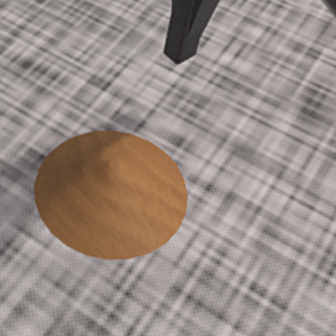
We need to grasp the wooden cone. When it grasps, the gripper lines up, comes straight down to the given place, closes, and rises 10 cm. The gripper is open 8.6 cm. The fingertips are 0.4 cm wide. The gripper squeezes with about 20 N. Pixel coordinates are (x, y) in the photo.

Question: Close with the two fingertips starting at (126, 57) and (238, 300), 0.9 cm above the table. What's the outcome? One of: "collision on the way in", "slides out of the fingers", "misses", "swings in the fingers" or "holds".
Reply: misses
